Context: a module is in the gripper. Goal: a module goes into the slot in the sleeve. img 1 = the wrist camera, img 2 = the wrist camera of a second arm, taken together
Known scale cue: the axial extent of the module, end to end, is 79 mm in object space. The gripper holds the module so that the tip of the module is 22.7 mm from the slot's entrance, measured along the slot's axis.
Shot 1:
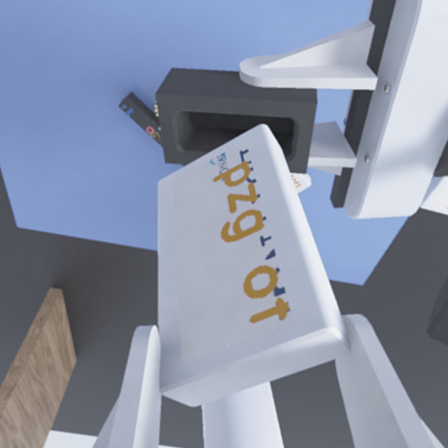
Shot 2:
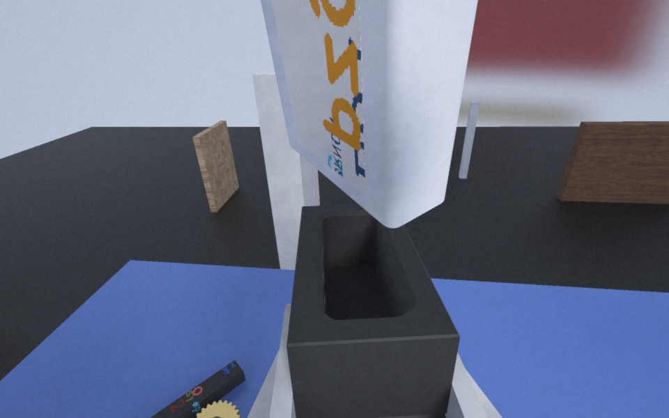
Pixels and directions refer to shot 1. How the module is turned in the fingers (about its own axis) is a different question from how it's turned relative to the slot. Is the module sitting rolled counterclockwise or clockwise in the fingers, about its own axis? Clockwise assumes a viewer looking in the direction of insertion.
counterclockwise
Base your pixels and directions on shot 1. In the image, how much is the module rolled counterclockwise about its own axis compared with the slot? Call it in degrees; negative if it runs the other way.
+30
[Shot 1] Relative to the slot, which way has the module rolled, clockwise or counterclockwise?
counterclockwise
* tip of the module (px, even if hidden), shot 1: (218, 166)
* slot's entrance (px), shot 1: (234, 136)
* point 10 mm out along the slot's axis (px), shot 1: (231, 149)
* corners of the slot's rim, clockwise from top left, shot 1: (174, 111), (296, 119), (291, 160), (178, 151)
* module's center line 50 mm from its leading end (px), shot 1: (237, 275)
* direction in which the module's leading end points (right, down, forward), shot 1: [-0.13, -0.72, 0.68]
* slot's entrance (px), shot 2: (356, 250)
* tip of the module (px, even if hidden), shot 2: (355, 169)
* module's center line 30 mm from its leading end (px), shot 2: (348, 43)
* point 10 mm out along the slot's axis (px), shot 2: (356, 218)
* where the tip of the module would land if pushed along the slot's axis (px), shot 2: (356, 244)
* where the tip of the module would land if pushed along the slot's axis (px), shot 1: (227, 135)
